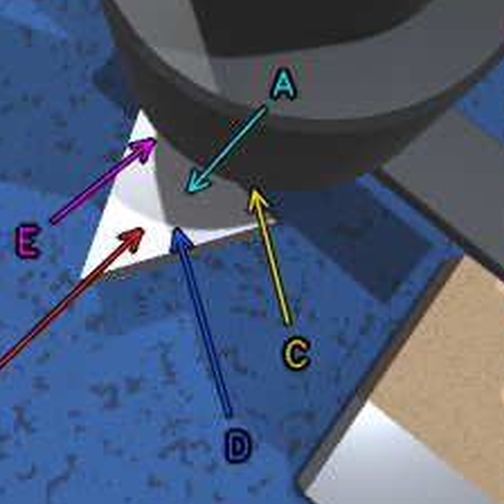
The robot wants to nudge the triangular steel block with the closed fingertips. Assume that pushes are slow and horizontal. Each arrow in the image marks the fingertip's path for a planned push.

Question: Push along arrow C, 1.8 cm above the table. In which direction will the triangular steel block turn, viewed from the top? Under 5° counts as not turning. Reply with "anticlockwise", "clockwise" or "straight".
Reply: anticlockwise
